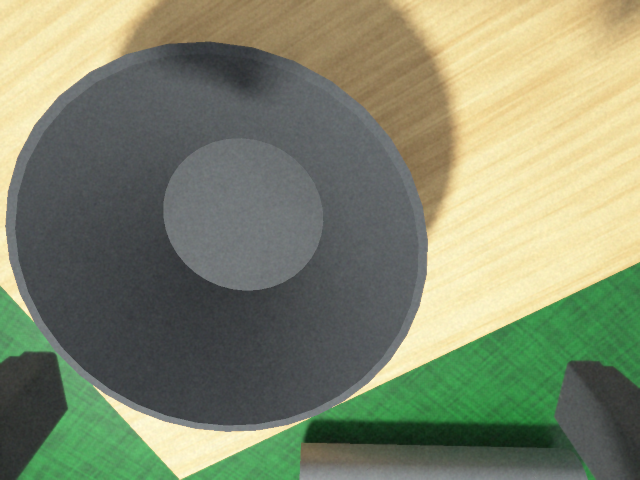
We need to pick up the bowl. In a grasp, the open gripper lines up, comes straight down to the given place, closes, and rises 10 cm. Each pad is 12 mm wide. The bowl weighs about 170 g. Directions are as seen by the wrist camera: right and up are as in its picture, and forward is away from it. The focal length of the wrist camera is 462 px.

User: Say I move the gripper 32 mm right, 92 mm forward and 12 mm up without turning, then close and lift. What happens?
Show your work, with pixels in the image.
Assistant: Open fingertips: [269, 280] and [519, 285]
Their height above the table: 53 mm
Way in: clear.
The fingers overlap it by 10 mm from their tips.
Width at the pads: 11 mm
Once gripped, the pads press on it about 20° from head-on.
Weight: about 170 g
Center of mass: [235, 235], 74 mm horizontally from the middle of where it's gripped
That's more twist than the pads can resist.
Answer: It swings in the fingers, since they grip too far from its center of mass.

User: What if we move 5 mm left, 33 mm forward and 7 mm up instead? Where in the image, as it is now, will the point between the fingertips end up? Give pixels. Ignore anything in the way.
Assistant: [297, 322]

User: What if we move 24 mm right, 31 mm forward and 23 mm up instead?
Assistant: [403, 264]

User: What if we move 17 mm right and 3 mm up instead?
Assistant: [396, 370]

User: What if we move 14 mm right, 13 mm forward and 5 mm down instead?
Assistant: [371, 389]
